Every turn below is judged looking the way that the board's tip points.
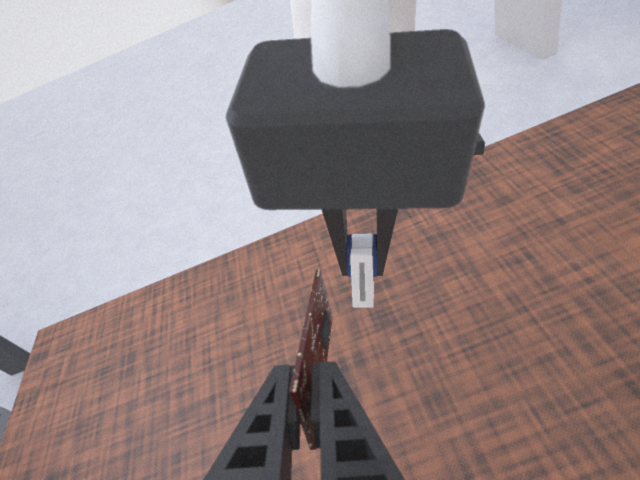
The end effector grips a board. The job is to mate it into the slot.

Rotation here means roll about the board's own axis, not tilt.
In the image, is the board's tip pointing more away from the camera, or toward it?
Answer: Away

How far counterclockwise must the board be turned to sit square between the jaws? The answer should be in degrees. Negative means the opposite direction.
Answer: -8

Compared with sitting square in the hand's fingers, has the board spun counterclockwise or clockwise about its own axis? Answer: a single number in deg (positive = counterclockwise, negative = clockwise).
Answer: 8
